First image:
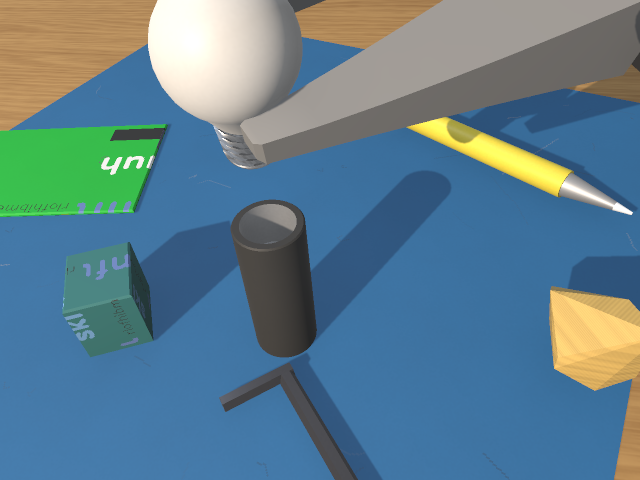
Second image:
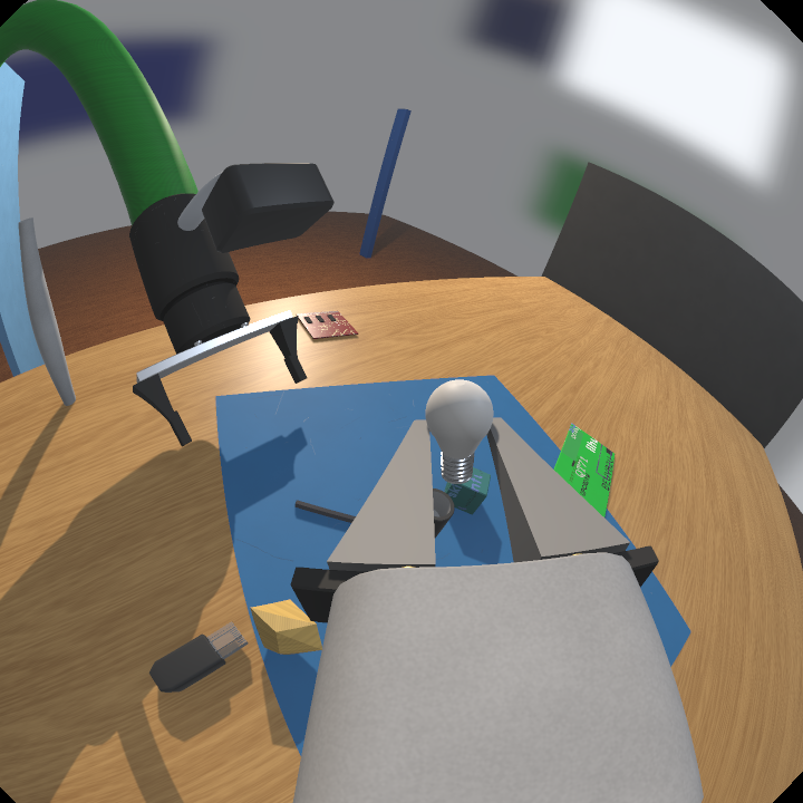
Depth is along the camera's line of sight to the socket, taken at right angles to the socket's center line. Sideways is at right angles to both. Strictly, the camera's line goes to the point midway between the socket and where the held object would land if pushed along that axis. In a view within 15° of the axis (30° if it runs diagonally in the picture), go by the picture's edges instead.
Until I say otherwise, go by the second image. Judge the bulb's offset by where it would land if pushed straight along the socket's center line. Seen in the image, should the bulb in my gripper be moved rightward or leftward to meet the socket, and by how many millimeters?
Leftward, 0.7 mm

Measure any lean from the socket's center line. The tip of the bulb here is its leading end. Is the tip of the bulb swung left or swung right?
It's swung right.

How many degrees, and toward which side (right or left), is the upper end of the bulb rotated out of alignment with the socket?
22° to the left
